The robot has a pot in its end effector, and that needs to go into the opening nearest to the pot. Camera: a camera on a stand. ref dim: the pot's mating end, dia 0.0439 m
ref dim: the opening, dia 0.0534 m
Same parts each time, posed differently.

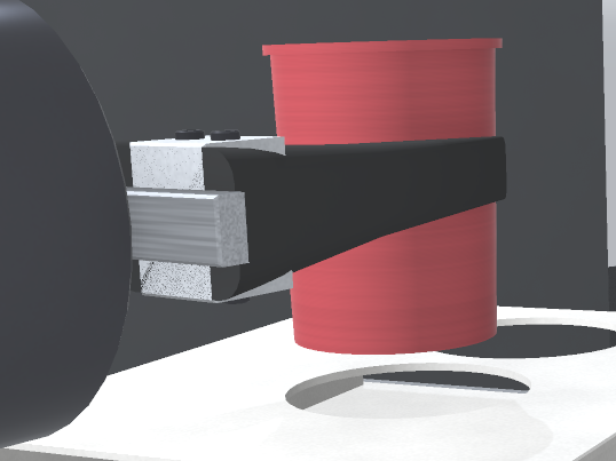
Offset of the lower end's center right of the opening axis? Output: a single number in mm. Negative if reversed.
-2.2
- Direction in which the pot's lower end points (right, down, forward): [0.03, 0.98, 0.20]

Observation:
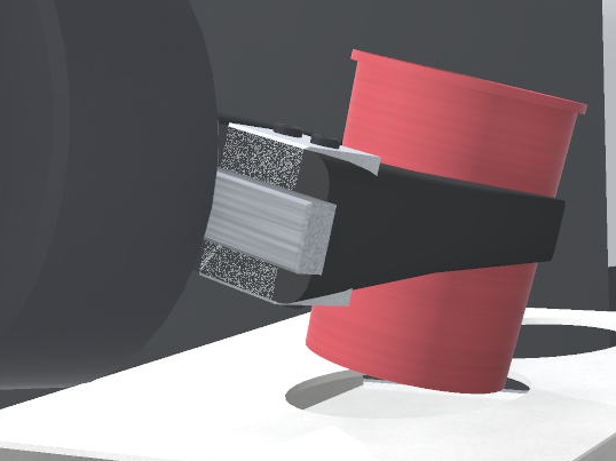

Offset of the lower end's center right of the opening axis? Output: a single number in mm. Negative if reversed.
-0.4
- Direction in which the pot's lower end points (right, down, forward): [-0.23, 0.96, 0.17]

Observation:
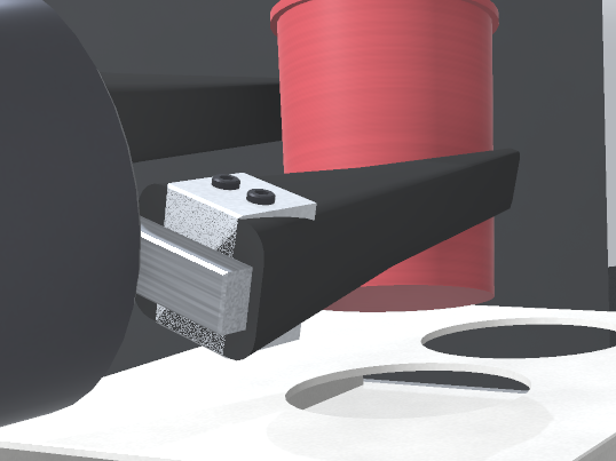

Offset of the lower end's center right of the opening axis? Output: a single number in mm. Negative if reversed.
-2.5
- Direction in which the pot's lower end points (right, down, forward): [0.03, 1.00, -0.09]

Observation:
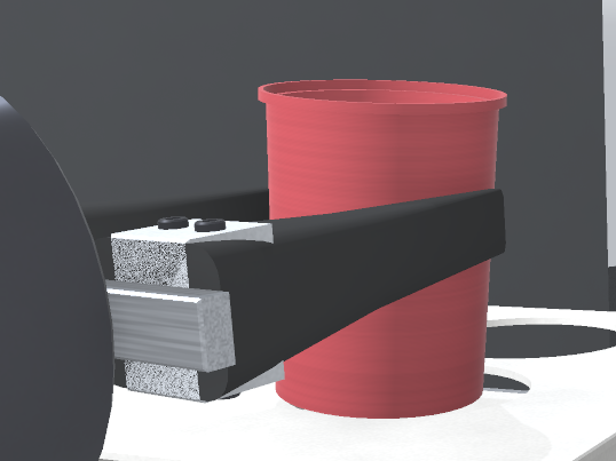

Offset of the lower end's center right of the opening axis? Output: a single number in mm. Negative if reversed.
-6.2
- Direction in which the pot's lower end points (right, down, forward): [-0.03, 0.97, 0.26]

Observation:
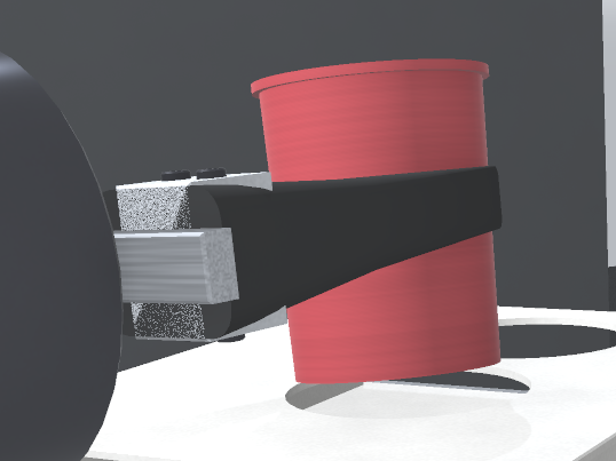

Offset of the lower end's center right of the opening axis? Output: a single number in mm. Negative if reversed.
-2.0
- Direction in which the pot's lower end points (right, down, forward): [0.09, 0.99, 0.07]

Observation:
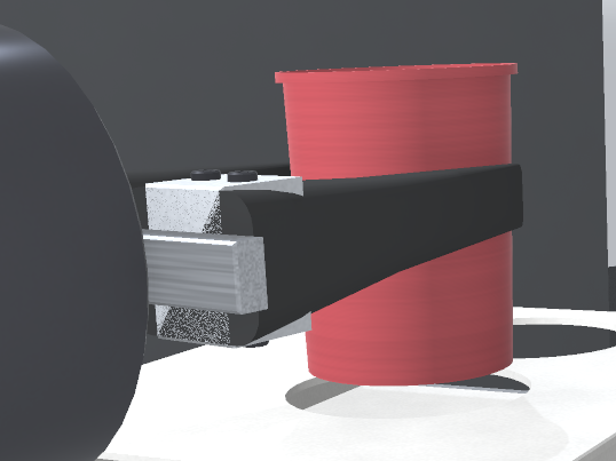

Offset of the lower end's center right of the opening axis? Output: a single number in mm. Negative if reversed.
0.7
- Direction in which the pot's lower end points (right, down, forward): [0.04, 0.98, 0.20]

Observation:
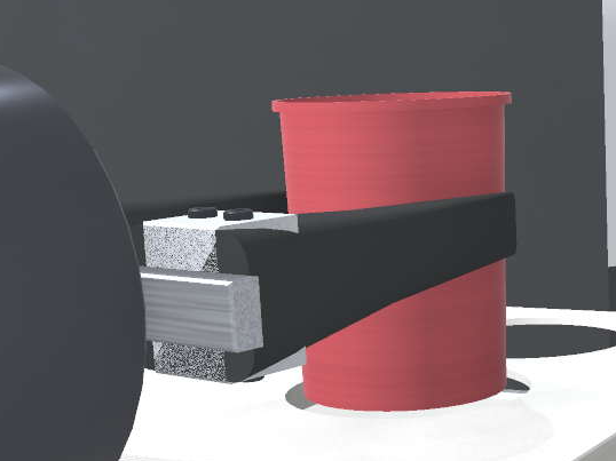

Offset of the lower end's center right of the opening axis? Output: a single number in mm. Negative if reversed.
-0.7
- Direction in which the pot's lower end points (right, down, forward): [0.03, 0.98, 0.20]
